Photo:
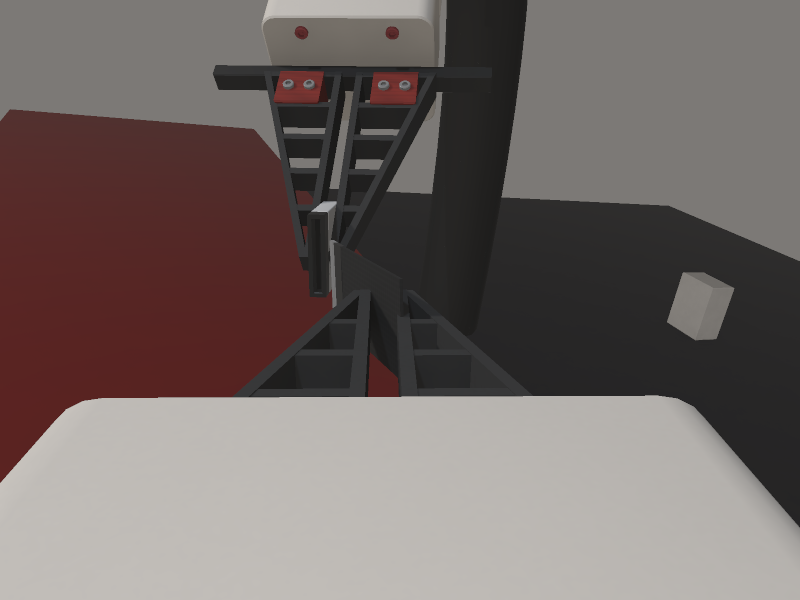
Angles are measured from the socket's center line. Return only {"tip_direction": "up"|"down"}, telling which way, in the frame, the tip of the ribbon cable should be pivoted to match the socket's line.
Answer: {"tip_direction": "up"}
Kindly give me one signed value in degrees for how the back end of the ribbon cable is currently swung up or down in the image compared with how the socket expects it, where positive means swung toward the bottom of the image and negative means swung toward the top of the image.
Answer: -2.7°
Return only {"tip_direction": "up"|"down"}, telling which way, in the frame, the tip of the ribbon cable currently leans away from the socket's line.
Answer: {"tip_direction": "down"}
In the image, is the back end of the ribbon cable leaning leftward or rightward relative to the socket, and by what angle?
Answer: Rightward, 27.0°
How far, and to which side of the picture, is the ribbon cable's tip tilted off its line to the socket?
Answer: 27.0° to the left
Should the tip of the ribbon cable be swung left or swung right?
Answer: It should be swung right.
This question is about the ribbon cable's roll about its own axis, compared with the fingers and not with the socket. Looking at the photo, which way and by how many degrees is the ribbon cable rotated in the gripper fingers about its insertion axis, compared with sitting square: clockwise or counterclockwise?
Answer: counterclockwise, 1.6°
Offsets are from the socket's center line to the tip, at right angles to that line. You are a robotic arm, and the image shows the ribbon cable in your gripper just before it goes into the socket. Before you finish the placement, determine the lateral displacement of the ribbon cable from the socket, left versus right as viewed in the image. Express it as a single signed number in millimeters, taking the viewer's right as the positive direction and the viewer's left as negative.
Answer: +10 mm
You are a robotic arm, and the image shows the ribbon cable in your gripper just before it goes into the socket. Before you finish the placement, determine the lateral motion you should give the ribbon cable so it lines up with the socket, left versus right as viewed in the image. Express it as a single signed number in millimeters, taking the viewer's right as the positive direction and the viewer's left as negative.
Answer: -10 mm
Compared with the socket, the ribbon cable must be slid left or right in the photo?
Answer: Left
